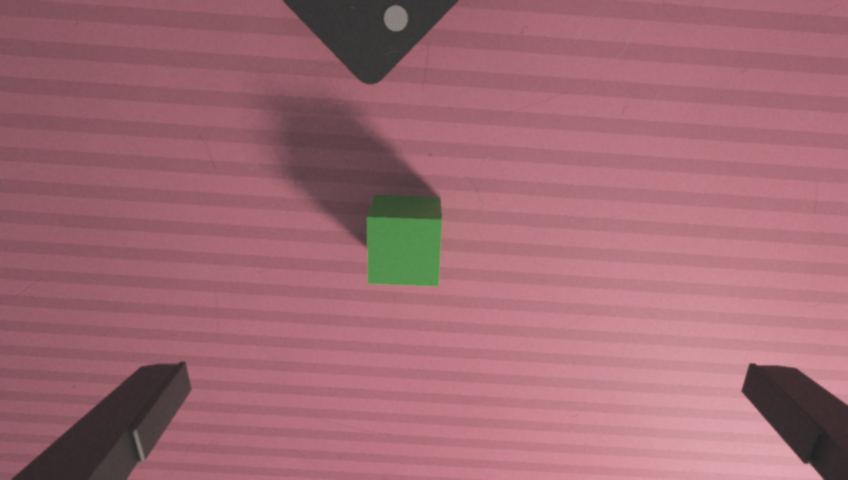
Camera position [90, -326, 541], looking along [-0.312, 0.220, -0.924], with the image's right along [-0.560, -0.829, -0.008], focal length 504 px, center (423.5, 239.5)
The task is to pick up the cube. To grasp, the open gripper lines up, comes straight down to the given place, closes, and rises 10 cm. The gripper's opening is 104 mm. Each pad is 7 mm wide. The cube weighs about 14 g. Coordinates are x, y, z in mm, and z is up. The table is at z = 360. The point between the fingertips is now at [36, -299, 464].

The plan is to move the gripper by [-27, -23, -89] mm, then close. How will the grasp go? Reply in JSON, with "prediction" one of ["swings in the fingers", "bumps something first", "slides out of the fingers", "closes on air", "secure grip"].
{"prediction": "bumps something first"}
